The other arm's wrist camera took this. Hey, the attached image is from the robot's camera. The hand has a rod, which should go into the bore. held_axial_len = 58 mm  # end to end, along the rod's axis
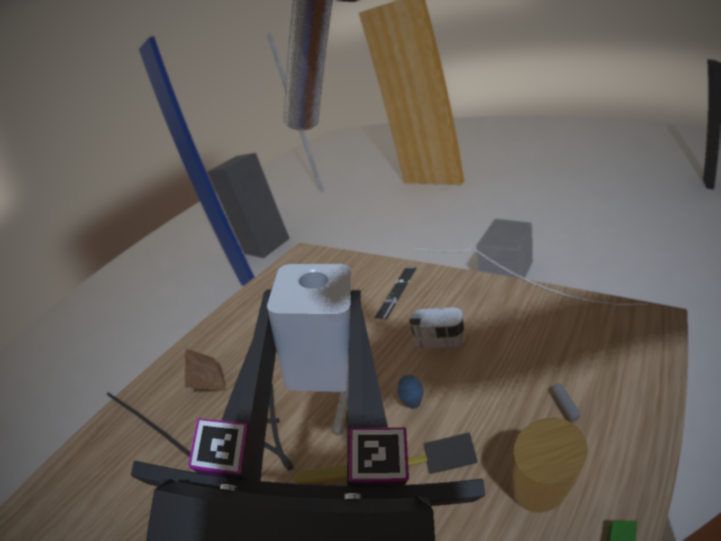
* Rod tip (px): (300, 125)
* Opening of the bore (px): (313, 278)
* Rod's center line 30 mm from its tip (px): (309, 26)
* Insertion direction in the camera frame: [0.00, 0.83, 0.56]
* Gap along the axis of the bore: 62.2 mm
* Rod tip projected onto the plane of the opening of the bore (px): (313, 292)
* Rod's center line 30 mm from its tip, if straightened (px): (296, 26)

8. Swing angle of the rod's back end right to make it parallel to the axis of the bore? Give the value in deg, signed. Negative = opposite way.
-7

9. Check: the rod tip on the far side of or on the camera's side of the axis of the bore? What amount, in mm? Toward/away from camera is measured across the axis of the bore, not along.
Camera's side, 9.1 mm

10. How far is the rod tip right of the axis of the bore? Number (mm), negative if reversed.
-0.5

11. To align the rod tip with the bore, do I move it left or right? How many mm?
Right, 0.5 mm

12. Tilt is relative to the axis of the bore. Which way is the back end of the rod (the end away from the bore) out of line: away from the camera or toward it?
Toward it
